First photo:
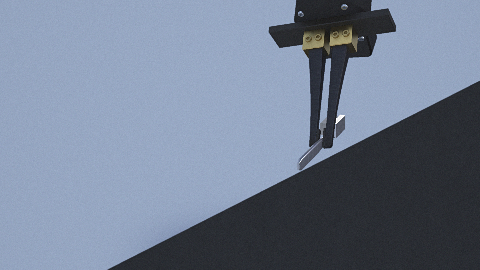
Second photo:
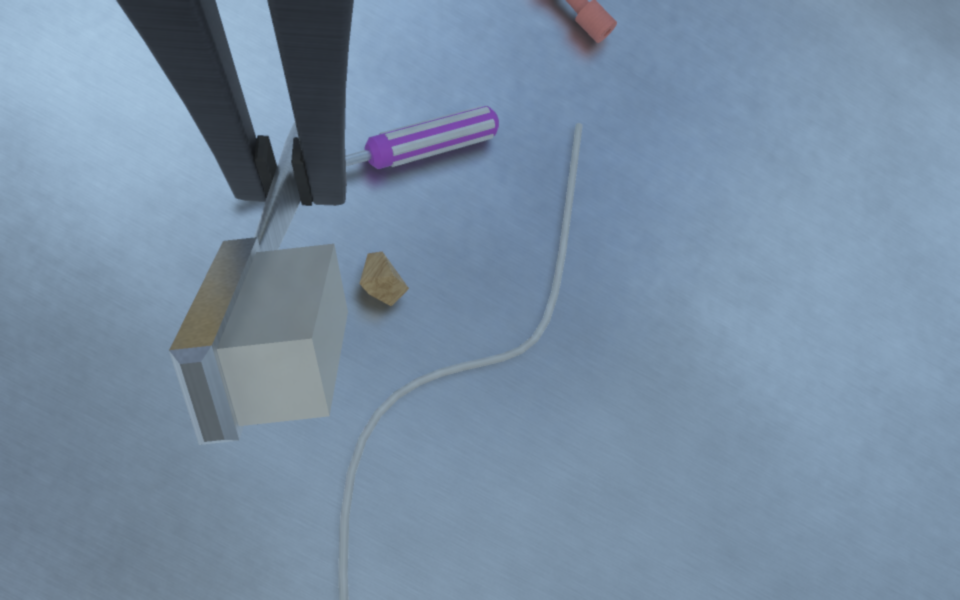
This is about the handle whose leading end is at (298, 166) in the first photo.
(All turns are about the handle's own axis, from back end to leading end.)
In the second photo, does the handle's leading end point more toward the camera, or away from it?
away
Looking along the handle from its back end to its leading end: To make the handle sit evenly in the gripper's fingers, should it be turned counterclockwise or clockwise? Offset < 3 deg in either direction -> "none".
clockwise
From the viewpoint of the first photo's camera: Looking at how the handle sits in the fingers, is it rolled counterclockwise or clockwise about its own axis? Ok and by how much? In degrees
clockwise, 10 deg
